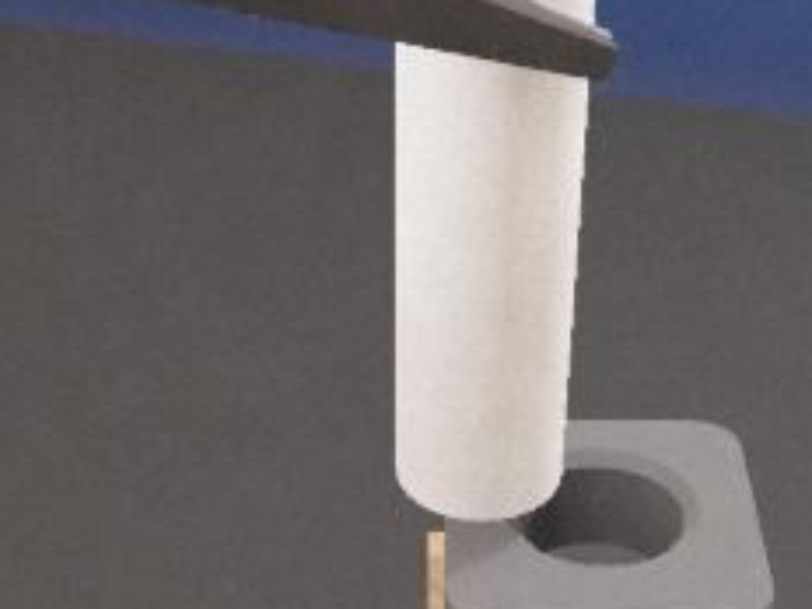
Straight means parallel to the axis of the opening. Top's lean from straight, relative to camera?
3.6° toward the camera.

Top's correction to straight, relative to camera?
3.6° away from the camera.

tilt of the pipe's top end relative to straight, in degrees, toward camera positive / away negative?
+3.6°

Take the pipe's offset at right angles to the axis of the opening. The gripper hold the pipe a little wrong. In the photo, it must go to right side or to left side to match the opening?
Right side
